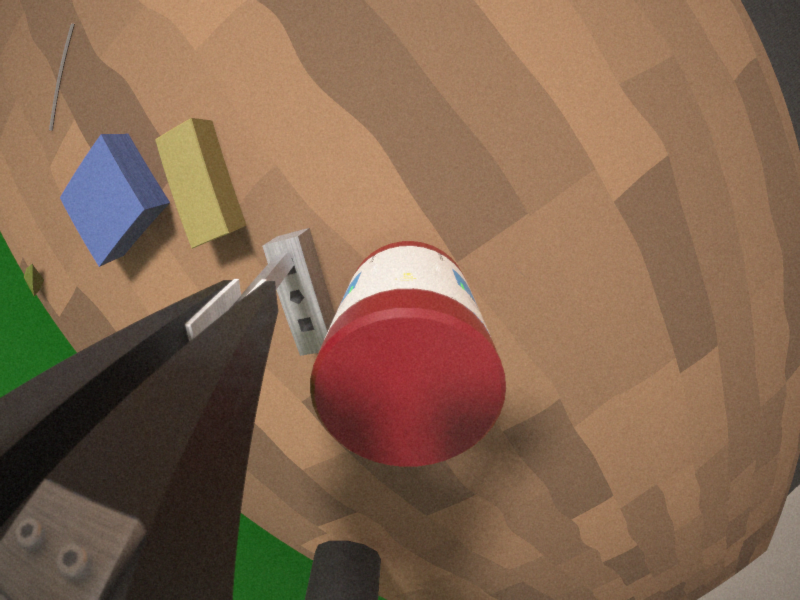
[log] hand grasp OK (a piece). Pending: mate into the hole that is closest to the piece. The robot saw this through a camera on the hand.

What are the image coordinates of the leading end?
(284, 260)
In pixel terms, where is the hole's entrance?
(287, 267)
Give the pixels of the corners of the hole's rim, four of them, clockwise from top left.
(278, 261), (291, 258), (296, 273), (282, 276)
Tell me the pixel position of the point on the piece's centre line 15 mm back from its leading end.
(275, 271)
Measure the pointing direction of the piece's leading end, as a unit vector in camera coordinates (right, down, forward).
[-0.02, -0.42, 0.91]
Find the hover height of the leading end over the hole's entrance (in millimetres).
1.2
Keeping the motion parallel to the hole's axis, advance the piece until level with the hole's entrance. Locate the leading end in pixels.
(285, 259)
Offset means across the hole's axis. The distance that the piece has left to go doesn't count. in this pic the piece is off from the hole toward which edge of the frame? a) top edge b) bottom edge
a
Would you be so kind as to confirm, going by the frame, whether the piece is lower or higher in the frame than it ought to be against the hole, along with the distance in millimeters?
Higher, 3.8 mm
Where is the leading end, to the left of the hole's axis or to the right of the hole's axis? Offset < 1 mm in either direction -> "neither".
neither
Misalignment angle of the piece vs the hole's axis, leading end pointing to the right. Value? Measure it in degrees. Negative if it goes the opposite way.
-3
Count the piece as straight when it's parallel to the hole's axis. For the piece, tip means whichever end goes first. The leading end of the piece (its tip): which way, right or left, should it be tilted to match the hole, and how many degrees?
Right, 3°
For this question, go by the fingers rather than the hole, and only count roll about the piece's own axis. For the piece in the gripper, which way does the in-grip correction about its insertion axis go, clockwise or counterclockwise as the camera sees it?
clockwise
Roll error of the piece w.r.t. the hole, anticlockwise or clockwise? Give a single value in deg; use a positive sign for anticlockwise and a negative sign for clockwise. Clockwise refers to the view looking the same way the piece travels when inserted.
6
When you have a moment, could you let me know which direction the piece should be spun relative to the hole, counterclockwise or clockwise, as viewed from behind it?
Clockwise
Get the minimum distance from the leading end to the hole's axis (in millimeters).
3.9
